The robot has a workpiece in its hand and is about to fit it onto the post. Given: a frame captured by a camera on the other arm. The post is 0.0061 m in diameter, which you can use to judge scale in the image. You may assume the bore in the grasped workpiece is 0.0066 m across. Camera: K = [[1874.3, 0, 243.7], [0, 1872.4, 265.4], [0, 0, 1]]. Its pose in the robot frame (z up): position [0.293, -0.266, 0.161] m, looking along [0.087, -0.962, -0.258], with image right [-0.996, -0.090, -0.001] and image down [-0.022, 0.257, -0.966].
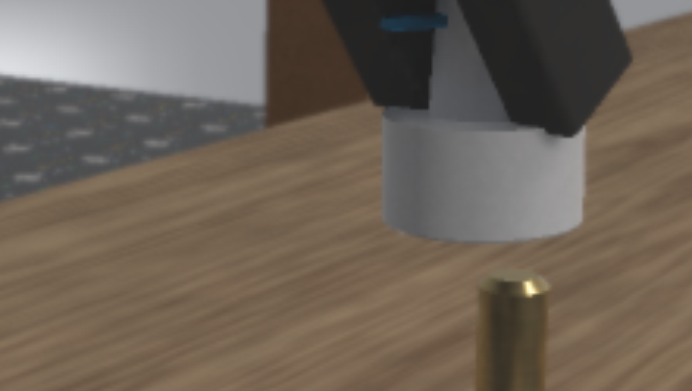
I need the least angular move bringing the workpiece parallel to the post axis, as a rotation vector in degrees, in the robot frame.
[0, -1, 0]
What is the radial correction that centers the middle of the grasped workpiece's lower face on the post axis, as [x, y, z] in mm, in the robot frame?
[-3.0, -2.9, 0.0]
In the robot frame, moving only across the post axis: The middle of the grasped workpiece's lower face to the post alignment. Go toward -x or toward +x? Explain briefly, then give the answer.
Move to the right ≈ 2.9 mm, along [-1.00, 0.05, 0.00]
Move further from the camera ≈ 3.0 mm, along [-0.05, -1.00, 0.00]
x: 2.9 × -1.0 + 3.0 × -0.05 = -3.0 mm
Answer: -x
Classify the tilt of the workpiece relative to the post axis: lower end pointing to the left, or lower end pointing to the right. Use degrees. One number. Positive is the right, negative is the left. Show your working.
Lower end at (481, 220)
10 mm back along its center line: (482, 102)
If it were straight, that would be at (485, 102)
The difference has a component of 2.5 px to the left
At about 12.24 px/mm, that's 2.5 / 12.24 = 0.2 mm
Its top leans asin(0.2 / 10) = 1° that way, so its lower end points to the right
Answer: 1
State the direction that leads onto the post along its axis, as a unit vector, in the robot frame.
[0.00, 0.00, -1.00]
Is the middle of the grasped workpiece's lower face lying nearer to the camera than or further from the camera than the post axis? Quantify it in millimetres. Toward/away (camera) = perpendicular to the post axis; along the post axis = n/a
Nearer, 3.0 mm
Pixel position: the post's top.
(514, 275)
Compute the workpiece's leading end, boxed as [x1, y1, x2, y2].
[381, 198, 581, 244]
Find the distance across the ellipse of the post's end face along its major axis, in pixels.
49 px
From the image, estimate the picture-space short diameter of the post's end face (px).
13 px
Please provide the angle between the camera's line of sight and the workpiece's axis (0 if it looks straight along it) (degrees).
77°
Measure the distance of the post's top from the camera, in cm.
16.3 cm
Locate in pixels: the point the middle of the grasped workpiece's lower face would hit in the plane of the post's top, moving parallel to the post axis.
(479, 283)
